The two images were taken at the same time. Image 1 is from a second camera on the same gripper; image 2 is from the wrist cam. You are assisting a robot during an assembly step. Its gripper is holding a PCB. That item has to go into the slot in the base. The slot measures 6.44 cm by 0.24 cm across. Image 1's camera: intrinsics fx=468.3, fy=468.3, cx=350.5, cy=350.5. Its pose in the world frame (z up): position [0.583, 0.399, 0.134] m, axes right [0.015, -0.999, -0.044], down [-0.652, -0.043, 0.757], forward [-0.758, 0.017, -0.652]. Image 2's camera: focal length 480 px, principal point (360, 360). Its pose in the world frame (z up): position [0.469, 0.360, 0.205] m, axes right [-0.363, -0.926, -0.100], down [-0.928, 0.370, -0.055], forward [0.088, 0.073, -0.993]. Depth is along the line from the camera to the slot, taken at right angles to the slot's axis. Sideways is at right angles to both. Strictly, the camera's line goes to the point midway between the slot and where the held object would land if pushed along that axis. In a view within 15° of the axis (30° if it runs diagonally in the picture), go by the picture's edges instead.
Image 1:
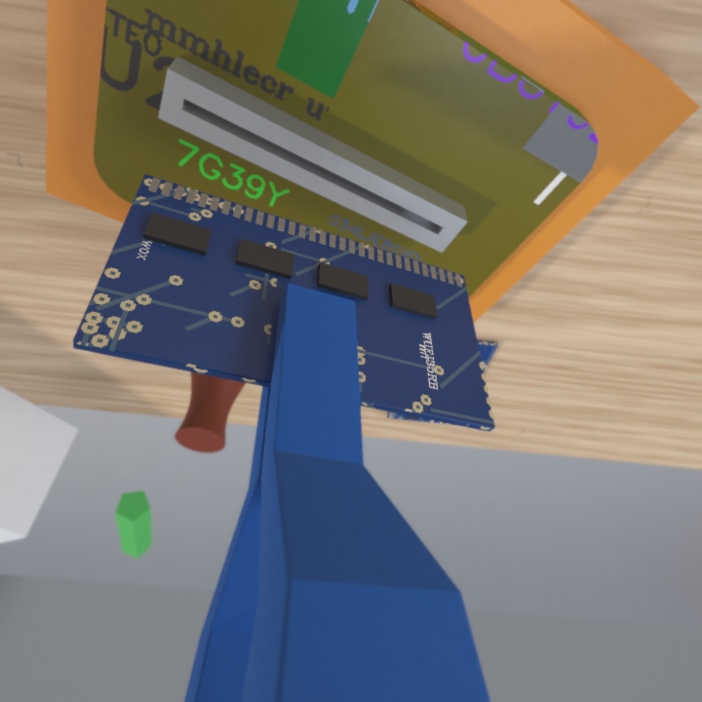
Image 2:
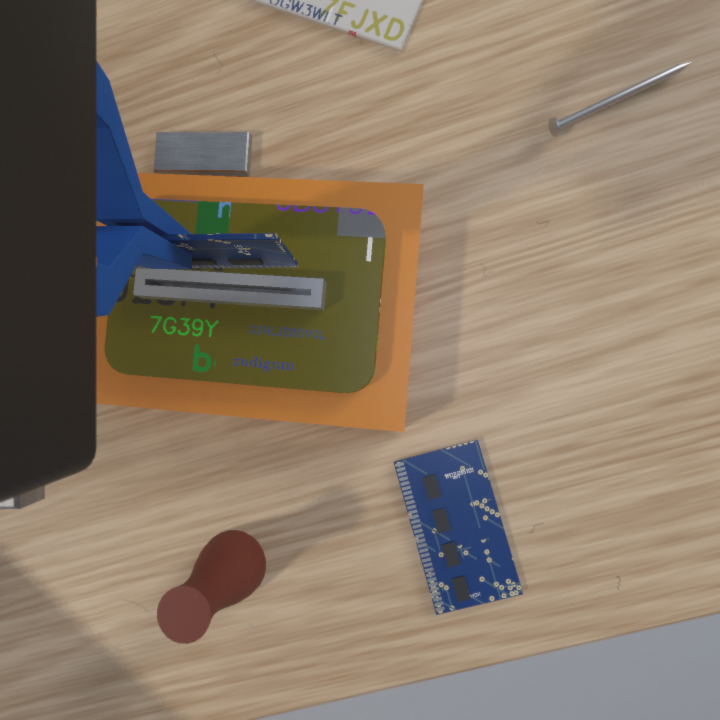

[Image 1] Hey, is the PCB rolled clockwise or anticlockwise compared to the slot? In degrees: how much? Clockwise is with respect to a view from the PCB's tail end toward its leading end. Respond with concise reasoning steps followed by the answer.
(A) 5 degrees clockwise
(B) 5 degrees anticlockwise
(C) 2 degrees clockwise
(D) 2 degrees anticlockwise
Across its leading end, its midline runs from (152, 179) to (457, 275)
Matched to the slot, that would run from (153, 167) to (450, 283)
So it's rolled about 5° anticlockwise
Final answer: B
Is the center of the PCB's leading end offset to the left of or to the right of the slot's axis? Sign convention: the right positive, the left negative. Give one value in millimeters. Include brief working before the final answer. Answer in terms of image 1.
Leading end at (320, 232), slot at (324, 173)
Gap along the axis ≈ 24.7 mm
Pushed straight in, it lands at (330, 168)
Its miss has a component of 4.8 px to the right
Scale that way ≈ 4.42 px/mm
Offset = 4.8 / 4.42 = 1.1 mm
Final answer: 1.1
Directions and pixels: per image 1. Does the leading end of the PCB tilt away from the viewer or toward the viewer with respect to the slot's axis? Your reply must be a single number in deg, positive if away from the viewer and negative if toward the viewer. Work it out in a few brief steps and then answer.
If it were straight, the PCB would be seen about 36° from end-on
It's seen about 40° from end-on
Its tail end leans 40 - 36 = 4° away from the viewer, so its leading end points toward the viewer
Final answer: -4
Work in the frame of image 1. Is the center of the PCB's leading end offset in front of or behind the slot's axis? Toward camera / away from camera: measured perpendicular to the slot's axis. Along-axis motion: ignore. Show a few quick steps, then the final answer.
Image 1: leading end at (320, 232), slot at (324, 173)
Image 2: leading end at (199, 265), slot at (226, 287)
Let g be the gap along the axis, d the offset away from image 1's camera, and s the offset to the right in image 1
s ≈ 1.1 mm
In image 1 it looks 10.6 mm out along the axis: 0.49 g + 0.87 d - 0.01 s = 10.6
In image 2 it looks 10.3 mm out along the axis: 0.41 g - 0.6 d - 0.69 s = 10.3
Solving: g = 24.6 mm, d = -1.6 mm
Final answer: In front
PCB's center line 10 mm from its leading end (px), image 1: (318, 269)
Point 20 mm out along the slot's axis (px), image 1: (316, 224)
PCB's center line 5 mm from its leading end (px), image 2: (194, 262)
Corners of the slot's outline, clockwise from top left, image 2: (146, 278), (310, 289), (309, 295), (145, 285)
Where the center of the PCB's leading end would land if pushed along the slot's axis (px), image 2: (228, 282)
